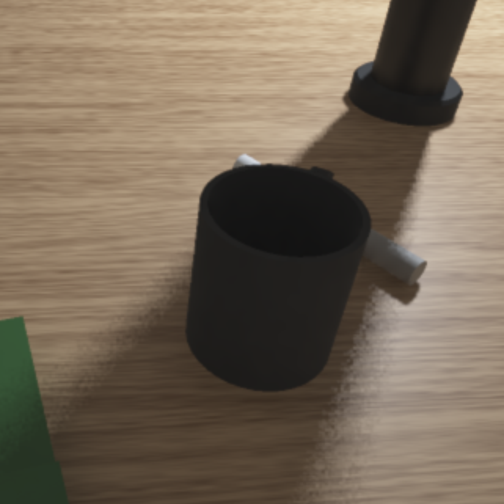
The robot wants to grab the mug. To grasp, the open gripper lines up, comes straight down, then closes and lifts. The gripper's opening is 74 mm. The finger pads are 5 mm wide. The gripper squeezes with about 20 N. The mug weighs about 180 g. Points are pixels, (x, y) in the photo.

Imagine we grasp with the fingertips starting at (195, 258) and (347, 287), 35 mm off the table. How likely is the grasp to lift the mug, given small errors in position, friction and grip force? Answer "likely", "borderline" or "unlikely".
borderline
